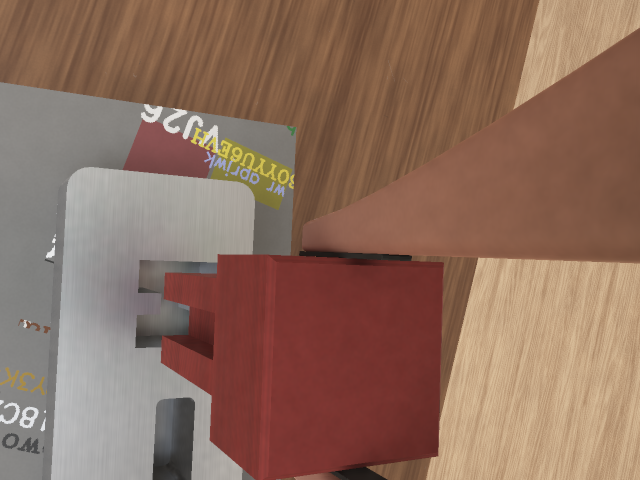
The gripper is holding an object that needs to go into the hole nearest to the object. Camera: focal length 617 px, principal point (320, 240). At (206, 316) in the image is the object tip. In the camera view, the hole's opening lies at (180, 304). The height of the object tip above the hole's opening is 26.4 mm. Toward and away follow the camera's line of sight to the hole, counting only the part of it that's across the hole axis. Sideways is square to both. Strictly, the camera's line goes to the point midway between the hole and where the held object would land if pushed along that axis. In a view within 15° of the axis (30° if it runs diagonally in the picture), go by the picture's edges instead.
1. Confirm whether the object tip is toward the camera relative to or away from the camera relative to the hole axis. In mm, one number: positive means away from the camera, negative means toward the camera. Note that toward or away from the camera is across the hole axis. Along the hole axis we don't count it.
-0.2
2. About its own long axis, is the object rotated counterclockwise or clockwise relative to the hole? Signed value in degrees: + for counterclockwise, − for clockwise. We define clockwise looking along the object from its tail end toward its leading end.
0.0
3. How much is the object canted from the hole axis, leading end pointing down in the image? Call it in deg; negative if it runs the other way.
+0.9
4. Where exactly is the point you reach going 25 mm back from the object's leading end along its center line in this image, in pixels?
(241, 327)
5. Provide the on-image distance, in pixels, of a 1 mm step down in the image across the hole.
3.4
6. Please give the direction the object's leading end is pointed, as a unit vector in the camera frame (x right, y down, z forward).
[-0.47, 0.02, 0.88]
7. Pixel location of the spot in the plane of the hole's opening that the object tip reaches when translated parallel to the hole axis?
(179, 307)
